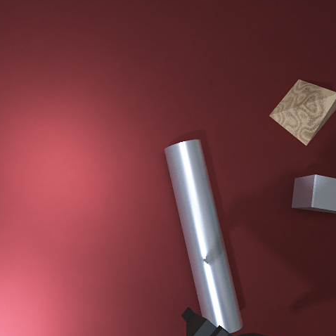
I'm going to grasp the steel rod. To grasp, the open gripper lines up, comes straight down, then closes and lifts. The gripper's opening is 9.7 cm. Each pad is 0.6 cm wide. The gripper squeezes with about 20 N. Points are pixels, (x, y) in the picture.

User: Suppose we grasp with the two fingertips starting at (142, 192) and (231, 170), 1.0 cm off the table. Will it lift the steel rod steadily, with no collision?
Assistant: No
